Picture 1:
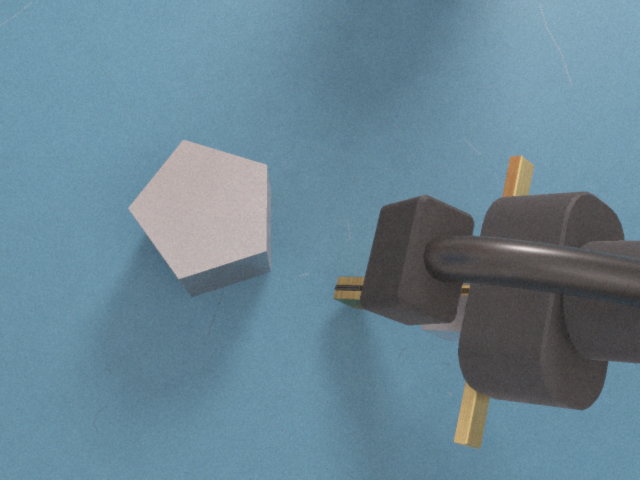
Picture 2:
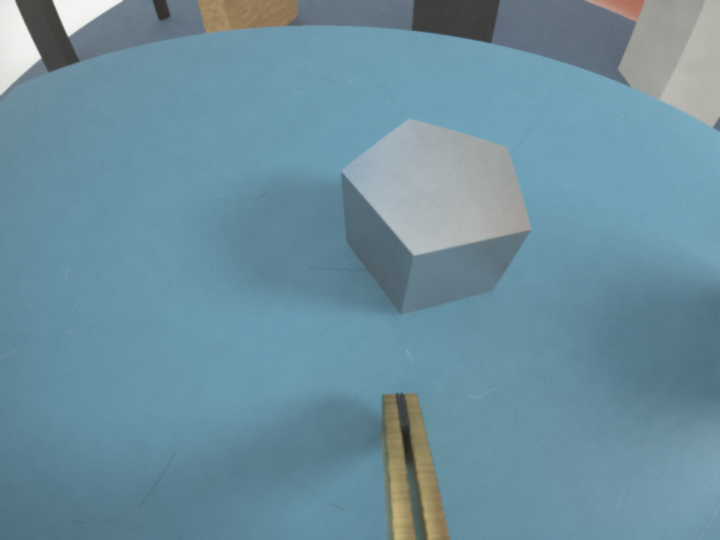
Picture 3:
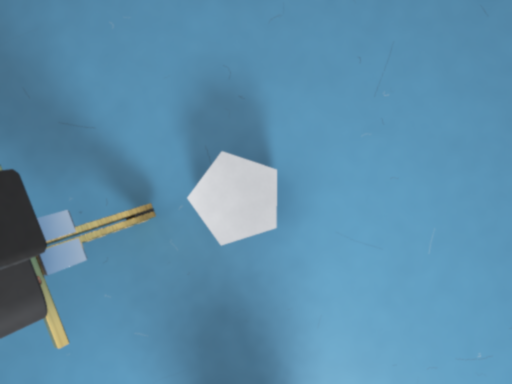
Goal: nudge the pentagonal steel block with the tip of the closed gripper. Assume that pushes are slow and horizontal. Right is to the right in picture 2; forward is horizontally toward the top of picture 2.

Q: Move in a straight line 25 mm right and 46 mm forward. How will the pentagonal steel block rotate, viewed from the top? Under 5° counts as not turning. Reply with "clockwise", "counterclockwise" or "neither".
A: counterclockwise

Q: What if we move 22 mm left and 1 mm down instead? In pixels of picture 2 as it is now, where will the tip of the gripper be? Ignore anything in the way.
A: (326, 414)

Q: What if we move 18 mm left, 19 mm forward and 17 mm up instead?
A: (336, 336)
